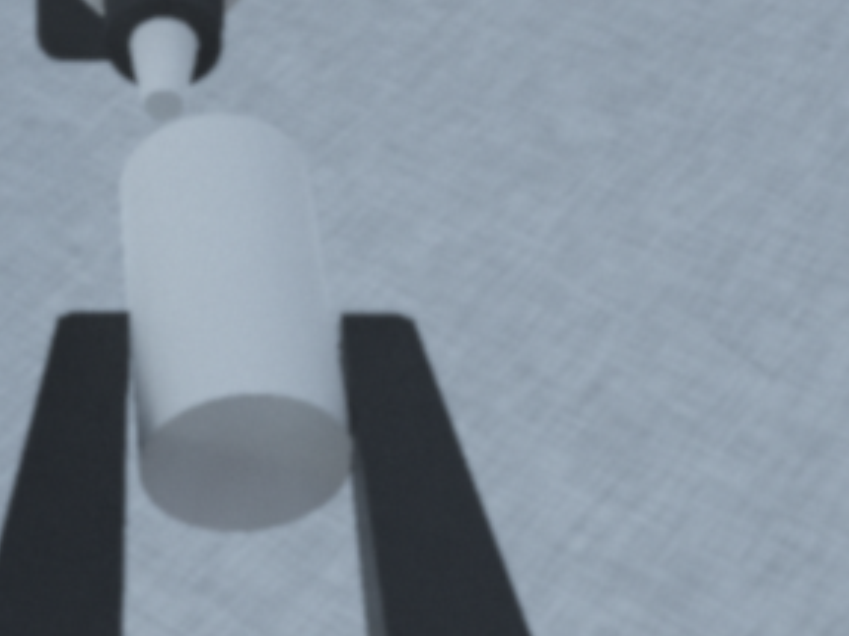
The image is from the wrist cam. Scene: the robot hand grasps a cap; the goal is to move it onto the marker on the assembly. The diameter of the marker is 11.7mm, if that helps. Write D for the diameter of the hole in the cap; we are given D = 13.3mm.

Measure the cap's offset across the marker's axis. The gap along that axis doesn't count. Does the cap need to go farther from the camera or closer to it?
Closer to the camera, by 3 mm.

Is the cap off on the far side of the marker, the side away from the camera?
Yes

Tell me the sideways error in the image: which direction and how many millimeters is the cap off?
Right, 4 mm

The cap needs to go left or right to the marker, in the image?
Left

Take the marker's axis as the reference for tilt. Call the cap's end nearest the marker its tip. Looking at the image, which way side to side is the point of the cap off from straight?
Left
